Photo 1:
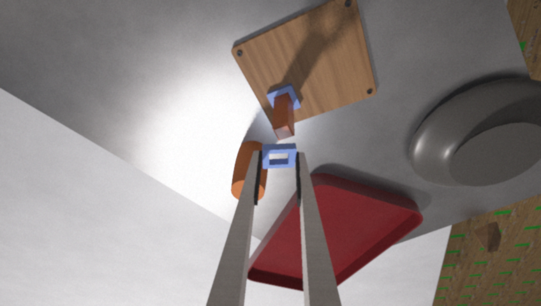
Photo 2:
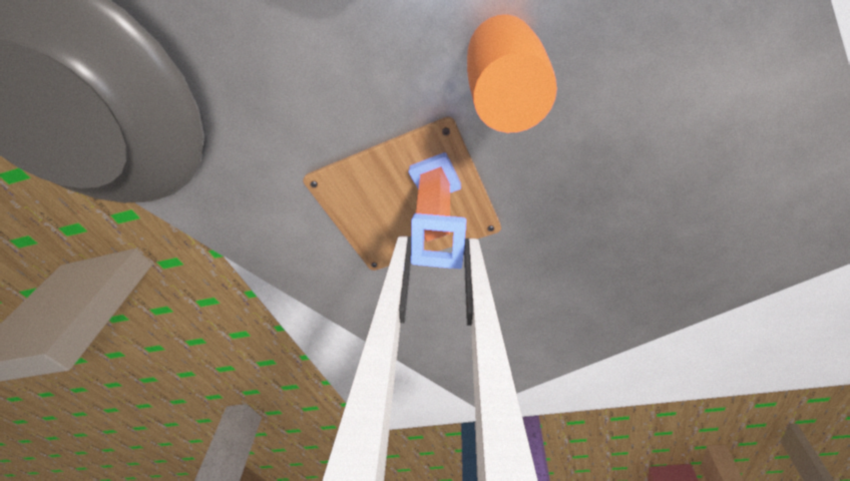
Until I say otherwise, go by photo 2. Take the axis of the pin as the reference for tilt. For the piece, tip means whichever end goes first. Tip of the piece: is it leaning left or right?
Right.
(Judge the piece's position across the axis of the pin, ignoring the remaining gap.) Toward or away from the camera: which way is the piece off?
Toward the camera
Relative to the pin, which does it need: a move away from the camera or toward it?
away
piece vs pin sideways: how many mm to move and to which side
2.8 mm, left
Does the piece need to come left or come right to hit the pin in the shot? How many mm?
Left, 2.8 mm
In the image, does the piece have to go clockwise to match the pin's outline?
No.
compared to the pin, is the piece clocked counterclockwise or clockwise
clockwise
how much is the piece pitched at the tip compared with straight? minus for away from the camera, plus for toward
-13°
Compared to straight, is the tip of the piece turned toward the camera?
No
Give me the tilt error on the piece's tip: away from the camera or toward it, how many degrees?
Away from the camera, 13°
